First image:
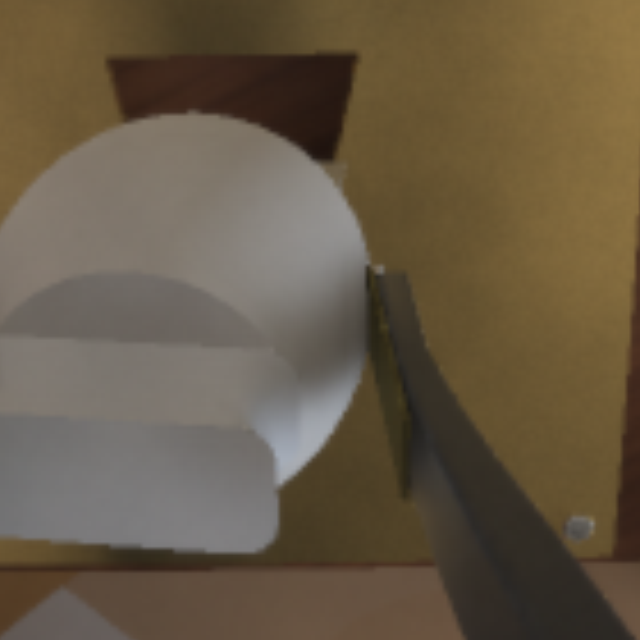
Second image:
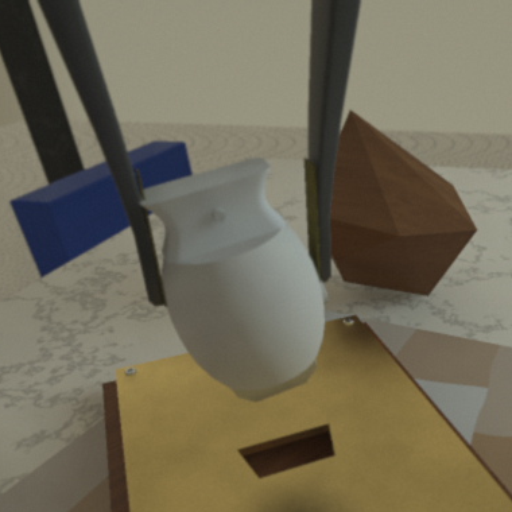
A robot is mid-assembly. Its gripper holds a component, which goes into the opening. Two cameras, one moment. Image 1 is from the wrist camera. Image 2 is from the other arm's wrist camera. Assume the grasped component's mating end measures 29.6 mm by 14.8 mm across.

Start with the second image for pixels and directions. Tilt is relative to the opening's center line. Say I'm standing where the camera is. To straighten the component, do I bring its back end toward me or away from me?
Away

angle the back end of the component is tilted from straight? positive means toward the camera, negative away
+2°

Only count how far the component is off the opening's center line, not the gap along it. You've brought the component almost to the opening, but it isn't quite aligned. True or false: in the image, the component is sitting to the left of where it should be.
True

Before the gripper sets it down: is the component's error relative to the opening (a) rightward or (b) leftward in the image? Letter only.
b

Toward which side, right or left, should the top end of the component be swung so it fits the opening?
right

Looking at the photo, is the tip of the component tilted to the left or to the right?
To the right.
